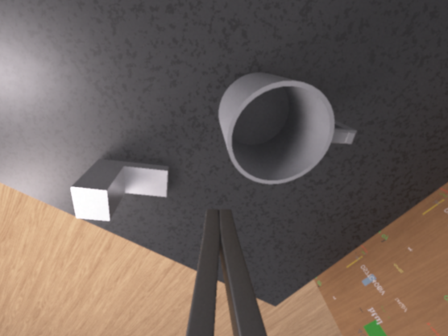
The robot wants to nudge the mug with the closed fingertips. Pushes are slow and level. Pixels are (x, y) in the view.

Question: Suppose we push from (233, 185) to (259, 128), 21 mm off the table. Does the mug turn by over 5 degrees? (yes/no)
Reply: no
